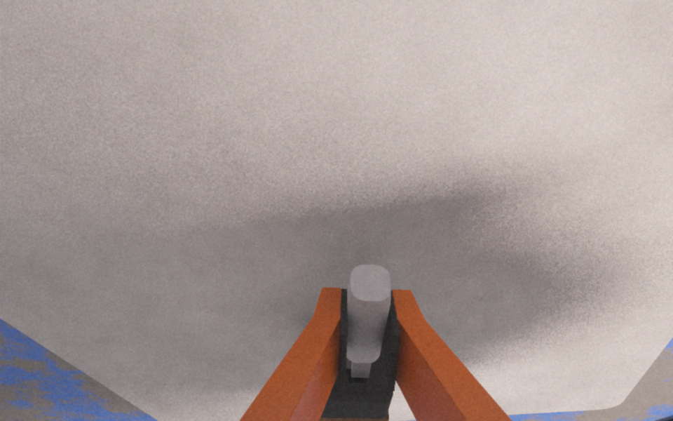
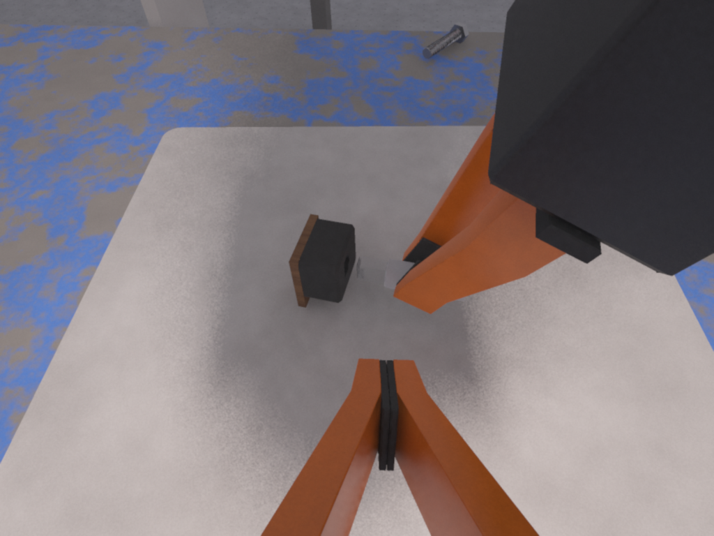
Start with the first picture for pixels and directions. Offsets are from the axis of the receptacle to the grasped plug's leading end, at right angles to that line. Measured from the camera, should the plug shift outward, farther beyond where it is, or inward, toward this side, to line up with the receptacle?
Outward

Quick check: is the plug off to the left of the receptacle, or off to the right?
It's off to the right.
